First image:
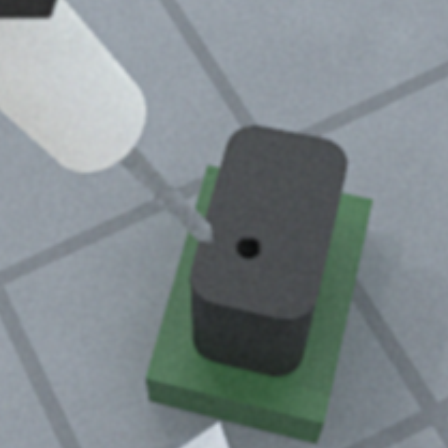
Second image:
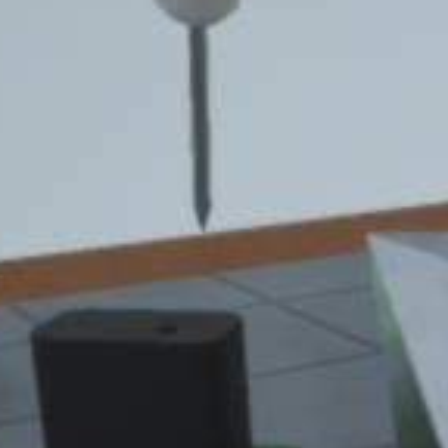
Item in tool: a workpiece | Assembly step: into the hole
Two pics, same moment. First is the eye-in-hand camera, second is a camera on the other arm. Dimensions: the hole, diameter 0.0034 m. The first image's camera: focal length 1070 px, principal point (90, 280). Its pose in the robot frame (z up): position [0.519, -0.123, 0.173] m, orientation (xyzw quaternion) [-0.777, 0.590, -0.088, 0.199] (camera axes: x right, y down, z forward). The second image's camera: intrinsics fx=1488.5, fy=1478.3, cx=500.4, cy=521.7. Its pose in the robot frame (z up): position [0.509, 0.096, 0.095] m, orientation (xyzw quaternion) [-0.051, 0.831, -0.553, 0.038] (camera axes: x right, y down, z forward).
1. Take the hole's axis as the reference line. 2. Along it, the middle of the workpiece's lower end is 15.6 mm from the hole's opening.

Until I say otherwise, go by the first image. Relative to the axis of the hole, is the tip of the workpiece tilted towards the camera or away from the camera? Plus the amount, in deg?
Away, 6°

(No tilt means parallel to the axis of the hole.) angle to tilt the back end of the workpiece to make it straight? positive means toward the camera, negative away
-6°

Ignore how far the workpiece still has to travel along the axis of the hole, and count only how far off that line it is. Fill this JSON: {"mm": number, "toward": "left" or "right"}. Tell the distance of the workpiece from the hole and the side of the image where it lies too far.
{"mm": 4.9, "toward": "left"}

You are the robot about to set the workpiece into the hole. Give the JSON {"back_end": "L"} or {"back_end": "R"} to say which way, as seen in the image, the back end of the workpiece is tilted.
{"back_end": "L"}

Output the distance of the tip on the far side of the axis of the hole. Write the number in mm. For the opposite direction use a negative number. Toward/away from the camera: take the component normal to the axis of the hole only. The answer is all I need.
-7.1

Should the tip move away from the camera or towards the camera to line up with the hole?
Away
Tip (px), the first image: (212, 241)
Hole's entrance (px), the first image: (248, 247)
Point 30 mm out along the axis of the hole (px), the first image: (258, 133)
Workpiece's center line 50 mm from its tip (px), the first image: (17, 41)
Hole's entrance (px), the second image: (167, 329)
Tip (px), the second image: (202, 231)
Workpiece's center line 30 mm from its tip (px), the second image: (198, 30)
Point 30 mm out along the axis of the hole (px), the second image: (148, 124)
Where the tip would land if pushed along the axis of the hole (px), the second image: (211, 336)
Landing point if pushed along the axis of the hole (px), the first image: (211, 291)

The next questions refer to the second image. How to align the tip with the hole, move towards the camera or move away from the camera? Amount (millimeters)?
Away, 5.9 mm

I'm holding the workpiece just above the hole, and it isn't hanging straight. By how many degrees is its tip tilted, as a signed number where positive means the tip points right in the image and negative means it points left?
-3°

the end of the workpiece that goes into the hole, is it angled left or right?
left
